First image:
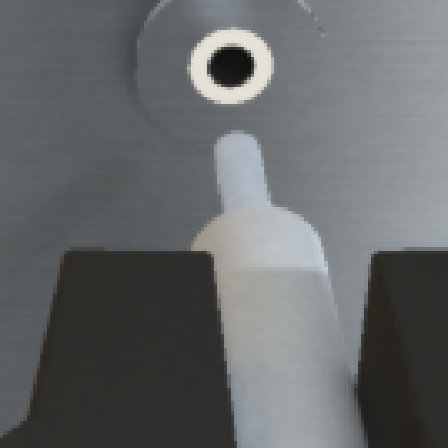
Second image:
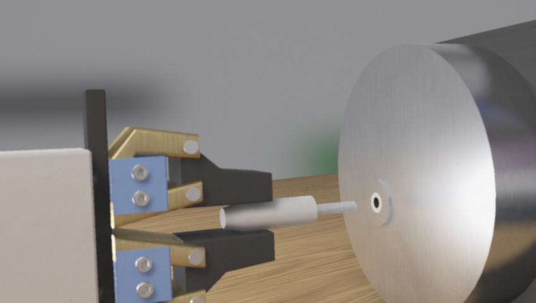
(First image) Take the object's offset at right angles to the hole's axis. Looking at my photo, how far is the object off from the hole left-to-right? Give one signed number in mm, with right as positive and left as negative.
-0.8 mm

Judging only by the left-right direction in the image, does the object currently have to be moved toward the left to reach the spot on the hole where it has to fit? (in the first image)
No

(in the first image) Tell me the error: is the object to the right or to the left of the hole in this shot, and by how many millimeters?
To the left, 0.8 millimeters

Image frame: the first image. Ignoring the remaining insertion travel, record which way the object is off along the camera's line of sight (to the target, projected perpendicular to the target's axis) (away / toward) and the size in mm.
Away, 2.6 mm
